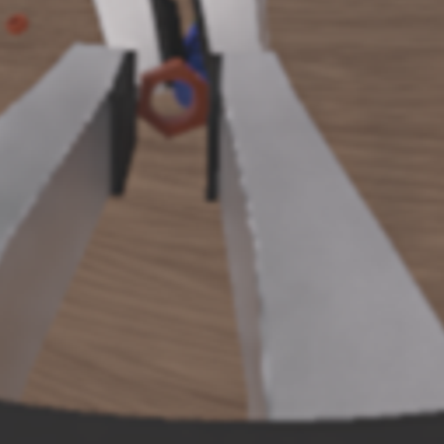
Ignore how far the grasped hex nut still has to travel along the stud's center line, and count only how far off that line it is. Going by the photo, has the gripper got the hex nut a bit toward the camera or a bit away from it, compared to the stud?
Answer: A bit toward the camera, 1.6 mm.

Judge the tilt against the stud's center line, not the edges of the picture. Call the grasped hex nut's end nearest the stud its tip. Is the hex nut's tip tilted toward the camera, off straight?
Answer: No.

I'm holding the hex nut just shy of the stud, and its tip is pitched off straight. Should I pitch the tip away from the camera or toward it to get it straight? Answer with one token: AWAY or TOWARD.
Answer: TOWARD

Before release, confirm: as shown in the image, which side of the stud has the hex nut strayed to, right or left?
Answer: Left

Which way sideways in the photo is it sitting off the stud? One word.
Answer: left
